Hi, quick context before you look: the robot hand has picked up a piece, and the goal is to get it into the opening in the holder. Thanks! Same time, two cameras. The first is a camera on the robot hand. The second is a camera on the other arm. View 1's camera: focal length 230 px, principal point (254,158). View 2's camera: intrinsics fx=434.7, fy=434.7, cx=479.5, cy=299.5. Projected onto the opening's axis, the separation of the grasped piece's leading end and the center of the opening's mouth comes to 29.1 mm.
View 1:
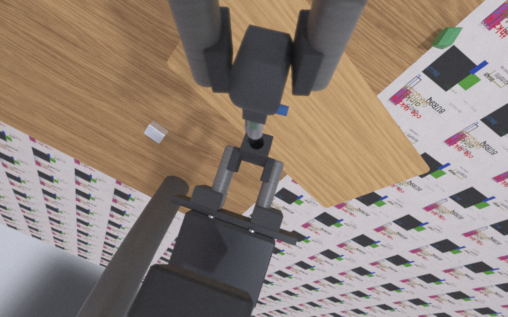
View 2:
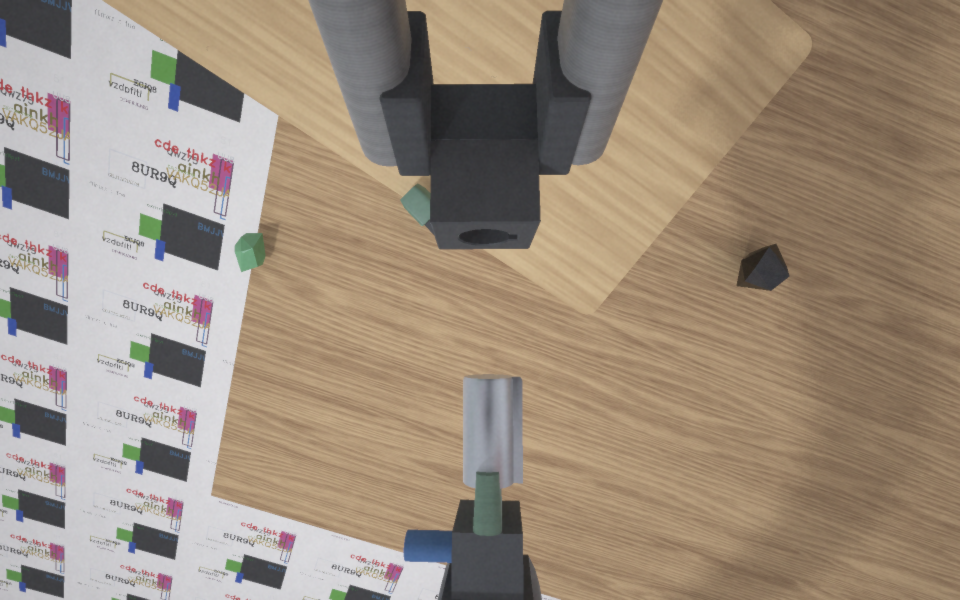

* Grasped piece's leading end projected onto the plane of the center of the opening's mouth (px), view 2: (486,230)
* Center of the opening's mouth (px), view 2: (484,237)
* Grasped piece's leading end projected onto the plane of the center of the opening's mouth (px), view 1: (254,148)
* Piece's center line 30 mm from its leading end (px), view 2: (488,538)
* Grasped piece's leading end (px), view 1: (254,132)
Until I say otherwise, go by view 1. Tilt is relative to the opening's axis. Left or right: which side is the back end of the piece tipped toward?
Right
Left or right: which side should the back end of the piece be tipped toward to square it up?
Left
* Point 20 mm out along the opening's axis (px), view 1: (257,132)
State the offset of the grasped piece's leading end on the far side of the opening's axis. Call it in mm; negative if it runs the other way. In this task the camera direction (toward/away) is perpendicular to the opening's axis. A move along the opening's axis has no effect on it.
-5
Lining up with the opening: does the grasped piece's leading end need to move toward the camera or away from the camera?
Away
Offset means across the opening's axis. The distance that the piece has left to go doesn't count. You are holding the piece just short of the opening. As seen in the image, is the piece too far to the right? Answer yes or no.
No
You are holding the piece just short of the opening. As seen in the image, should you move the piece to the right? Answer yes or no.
Yes
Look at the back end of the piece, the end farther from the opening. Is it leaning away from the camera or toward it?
Away
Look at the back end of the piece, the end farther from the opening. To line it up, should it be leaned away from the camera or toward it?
Toward it
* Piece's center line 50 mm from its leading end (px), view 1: (260,78)
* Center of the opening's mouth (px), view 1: (256,142)
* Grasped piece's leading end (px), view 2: (488,376)
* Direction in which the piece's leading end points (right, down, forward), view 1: [-0.05, 0.36, 0.93]
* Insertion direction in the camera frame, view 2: [-0.01, -0.99, 0.16]
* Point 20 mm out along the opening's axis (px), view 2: (485,331)
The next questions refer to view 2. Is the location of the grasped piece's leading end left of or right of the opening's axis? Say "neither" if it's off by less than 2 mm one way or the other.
neither
